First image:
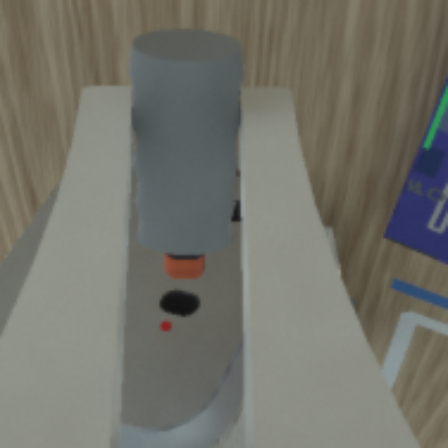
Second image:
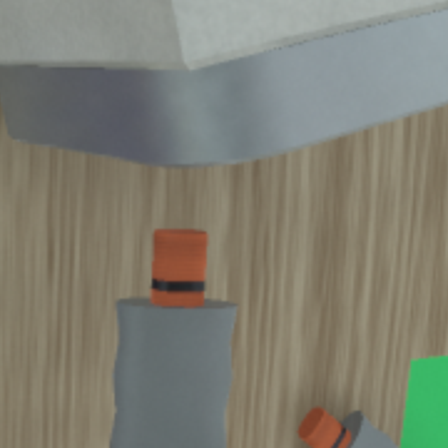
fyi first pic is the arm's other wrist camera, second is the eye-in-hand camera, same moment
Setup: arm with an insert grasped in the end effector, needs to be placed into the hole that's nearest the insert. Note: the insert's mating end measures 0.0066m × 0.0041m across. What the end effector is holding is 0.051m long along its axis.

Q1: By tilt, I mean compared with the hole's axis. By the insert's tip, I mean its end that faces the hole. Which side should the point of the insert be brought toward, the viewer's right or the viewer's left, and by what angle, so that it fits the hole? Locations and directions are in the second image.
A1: The viewer's left, 13°
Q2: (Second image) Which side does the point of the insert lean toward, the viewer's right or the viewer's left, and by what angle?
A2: The viewer's right, 13°
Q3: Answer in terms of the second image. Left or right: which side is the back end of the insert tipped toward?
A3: Left
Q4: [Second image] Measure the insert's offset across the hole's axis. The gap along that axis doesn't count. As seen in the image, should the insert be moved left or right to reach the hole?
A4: Right
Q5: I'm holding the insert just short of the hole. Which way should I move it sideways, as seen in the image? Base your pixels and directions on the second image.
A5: Right.
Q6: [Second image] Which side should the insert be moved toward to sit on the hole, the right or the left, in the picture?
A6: right
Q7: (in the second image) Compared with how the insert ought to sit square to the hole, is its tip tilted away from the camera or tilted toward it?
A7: Away from the camera
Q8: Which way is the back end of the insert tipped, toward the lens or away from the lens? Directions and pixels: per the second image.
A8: Toward the lens
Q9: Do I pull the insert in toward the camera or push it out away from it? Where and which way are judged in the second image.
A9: Push it out away from the camera, 3.0 mm.
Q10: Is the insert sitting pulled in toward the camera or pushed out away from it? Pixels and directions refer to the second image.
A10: Pulled in toward the camera, 3.0 mm.
